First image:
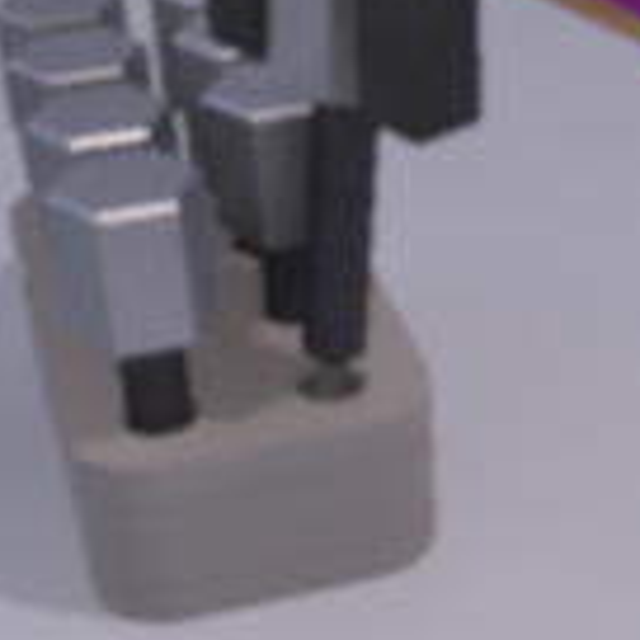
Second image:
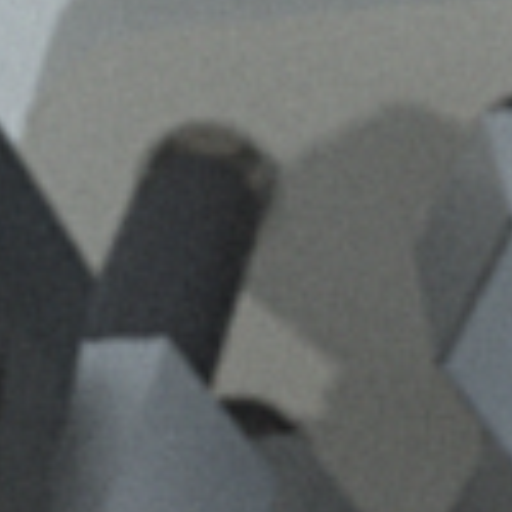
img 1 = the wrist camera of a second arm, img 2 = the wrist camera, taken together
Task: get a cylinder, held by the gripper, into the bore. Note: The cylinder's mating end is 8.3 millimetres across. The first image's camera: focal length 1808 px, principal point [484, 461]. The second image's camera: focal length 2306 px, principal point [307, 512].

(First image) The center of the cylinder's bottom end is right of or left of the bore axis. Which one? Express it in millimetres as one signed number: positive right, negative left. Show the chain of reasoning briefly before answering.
Leading end at [333, 355], bore at [330, 380]
Gap along the axis ≈ 4.0 mm
Pushed straight in, it lands at [335, 382]
Its miss has a component of 4.5 px right
Scale that way ≈ 7.97 px/mm
Offset = 4.5 / 7.97 = 0.6 mm
Answer: +0.6

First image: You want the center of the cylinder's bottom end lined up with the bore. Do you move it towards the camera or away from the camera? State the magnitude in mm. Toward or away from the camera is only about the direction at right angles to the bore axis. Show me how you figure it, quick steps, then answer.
The first image: leading end at [333, 355], bore at [330, 380]
The second image: leading end at [198, 207], bore at [208, 193]
Let g be the gap along the axis, d the offset away from the first image's camera, and s the offset to the right in the first image
s ≈ 0.6 mm
In the first image it looks 3.1 mm out along the axis: 0.84 g + 0.55 d = 3.1
In the second image it looks 0.9 mm out along the axis: 0.32 g + 0.95 d - 0.04 s = 0.9
Solving: g = 3.9 mm, d = -0.3 mm
Answer: Away, 0.3 mm

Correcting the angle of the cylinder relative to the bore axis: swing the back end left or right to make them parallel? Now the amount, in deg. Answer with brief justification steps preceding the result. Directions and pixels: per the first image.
Leading end at [333, 355]
30 mm back along its center line: [344, 126]
If it were straight, that would be at [315, 135]
The difference has a component of 30.0 px right
At about 8.69 px/mm, that's 30.0 / 8.69 = 3.5 mm
Its back end leans asin(3.5 / 30) = 7° that way, so its leading end points left
Answer: Left, 7°

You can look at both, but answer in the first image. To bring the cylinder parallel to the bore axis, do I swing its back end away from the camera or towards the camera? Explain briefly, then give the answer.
If it were straight, the cylinder would be seen about 58° from end-on
It's seen about 62° from end-on
Its back end leans 62 - 58 = 4° away from the camera, so its leading end points towards the camera
Answer: Towards
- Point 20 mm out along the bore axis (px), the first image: [319, 241]
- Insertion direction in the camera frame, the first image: [0.02, 0.81, 0.59]
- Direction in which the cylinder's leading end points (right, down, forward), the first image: [-0.09, 0.86, 0.51]
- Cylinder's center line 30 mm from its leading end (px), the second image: [116, 431]
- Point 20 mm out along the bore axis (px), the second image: [202, 306]
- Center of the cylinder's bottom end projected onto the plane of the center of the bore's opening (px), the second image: [199, 186]
